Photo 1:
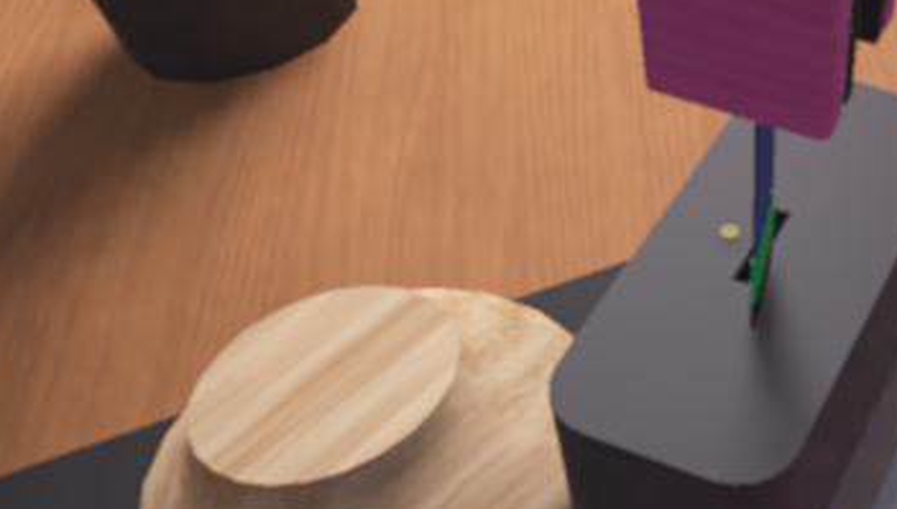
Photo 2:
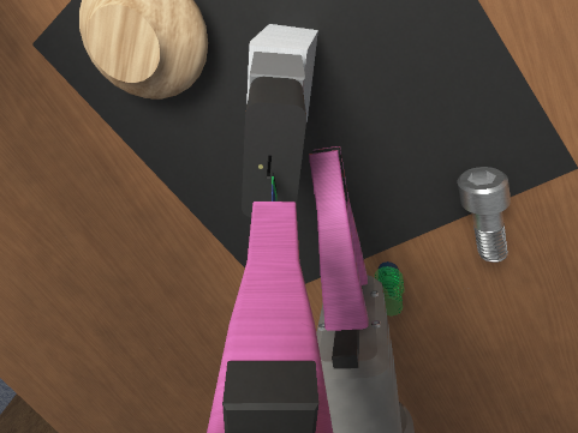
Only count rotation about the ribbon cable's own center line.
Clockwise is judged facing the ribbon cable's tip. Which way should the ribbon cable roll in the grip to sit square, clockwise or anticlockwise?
anticlockwise
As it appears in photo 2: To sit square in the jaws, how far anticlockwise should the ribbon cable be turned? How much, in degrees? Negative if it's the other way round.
-10
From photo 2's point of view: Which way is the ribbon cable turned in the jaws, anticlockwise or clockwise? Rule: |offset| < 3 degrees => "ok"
anticlockwise
